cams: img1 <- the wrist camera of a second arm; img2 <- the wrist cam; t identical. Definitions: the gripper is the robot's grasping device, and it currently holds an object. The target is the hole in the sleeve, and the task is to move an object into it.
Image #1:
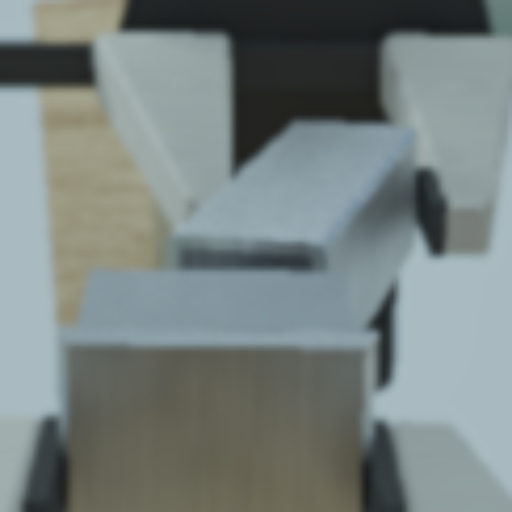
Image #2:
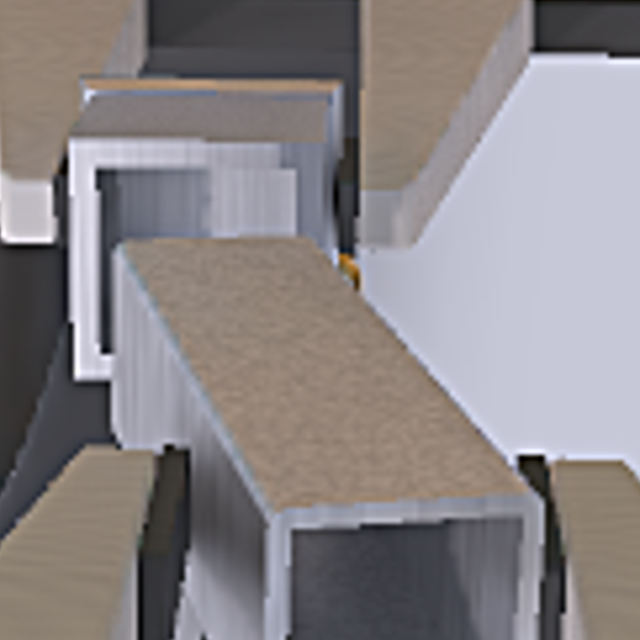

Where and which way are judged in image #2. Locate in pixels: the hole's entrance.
(196, 262)

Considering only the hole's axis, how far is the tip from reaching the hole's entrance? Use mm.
23.6 mm

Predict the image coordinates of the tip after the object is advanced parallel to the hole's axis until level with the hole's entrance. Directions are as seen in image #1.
(248, 389)

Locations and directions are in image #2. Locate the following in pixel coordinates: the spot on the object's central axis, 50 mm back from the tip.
(346, 543)

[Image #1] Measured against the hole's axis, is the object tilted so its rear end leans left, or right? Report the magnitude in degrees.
right, 15.6 degrees

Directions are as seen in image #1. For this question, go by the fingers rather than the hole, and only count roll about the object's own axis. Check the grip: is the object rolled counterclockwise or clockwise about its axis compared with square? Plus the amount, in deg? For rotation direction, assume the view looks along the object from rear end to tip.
clockwise, 1.5 degrees

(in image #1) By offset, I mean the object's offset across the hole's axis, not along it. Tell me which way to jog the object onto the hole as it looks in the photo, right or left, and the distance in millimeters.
Left, 3.5 millimeters

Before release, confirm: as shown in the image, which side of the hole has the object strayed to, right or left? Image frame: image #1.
Right

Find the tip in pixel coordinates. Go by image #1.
(245, 316)

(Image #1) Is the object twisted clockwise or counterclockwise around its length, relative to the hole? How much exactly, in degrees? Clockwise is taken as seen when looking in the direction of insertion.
clockwise, 1.6 degrees

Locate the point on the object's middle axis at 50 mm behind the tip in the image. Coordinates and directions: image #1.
(332, 211)

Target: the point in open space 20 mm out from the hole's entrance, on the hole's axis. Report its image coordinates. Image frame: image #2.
(181, 324)

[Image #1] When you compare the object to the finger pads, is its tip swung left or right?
left

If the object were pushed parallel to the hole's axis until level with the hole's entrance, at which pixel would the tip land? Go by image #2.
(229, 262)

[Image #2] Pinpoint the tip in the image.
(214, 335)

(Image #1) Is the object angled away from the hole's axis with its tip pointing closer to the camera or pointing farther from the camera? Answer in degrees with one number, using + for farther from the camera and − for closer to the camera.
-1.0

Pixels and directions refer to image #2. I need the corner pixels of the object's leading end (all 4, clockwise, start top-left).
(114, 240), (317, 234), (309, 426), (111, 436)

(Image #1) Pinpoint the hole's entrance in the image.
(215, 387)

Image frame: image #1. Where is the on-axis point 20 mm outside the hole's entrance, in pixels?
(216, 325)

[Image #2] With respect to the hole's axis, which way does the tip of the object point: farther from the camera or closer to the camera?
farther

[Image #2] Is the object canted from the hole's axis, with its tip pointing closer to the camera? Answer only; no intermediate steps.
no
